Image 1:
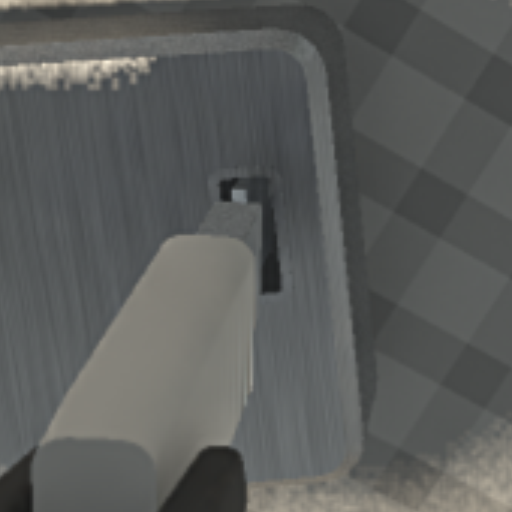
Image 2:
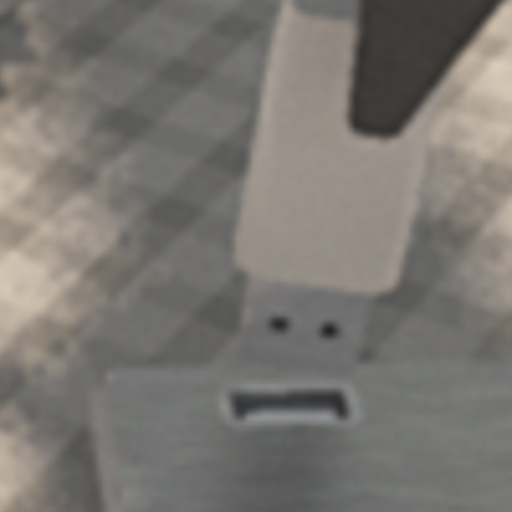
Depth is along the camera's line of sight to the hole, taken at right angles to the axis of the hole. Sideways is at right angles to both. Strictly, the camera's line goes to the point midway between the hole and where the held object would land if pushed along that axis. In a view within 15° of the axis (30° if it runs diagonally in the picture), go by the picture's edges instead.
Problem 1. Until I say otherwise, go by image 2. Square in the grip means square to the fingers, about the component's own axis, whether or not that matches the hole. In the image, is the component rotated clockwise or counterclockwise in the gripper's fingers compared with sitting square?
clockwise
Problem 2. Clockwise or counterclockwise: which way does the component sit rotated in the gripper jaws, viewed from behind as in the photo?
Clockwise
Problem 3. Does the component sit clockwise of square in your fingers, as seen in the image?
Yes
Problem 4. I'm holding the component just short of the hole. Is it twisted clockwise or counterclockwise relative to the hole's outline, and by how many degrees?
Clockwise, 8 degrees.
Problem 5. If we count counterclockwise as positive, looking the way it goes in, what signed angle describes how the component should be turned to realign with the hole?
8°
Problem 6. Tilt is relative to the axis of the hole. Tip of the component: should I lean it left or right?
Right.
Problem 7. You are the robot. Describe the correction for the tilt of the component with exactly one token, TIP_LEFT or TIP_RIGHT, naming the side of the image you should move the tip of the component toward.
TIP_RIGHT
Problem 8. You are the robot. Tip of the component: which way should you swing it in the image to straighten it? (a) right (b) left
a
